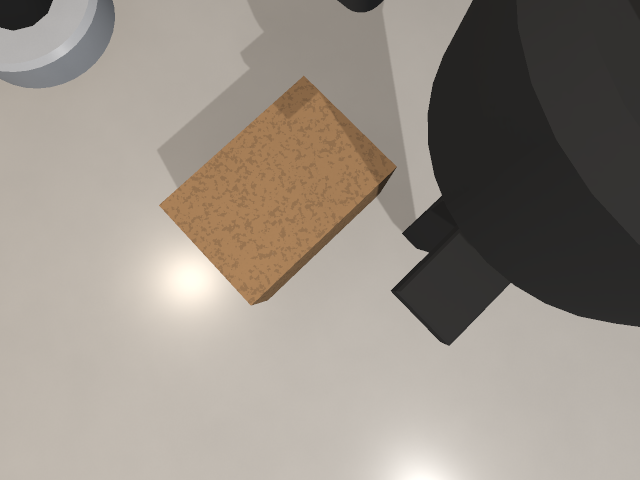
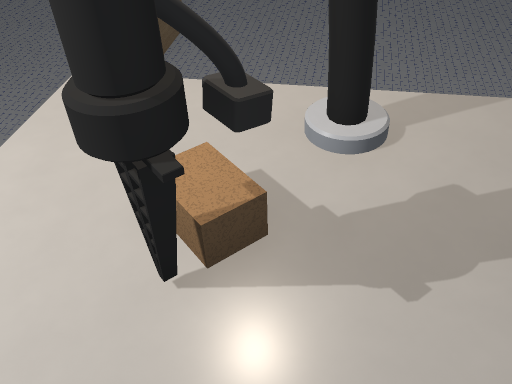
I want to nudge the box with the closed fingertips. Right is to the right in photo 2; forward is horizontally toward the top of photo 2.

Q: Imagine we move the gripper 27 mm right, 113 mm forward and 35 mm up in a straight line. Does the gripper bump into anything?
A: Yes.
